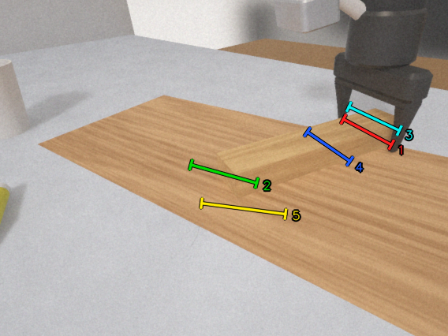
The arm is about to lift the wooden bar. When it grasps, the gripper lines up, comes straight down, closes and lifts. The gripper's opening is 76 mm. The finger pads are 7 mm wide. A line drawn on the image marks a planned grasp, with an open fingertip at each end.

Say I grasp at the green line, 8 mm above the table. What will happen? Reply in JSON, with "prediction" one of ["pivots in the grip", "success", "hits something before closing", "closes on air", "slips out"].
{"prediction": "hits something before closing"}
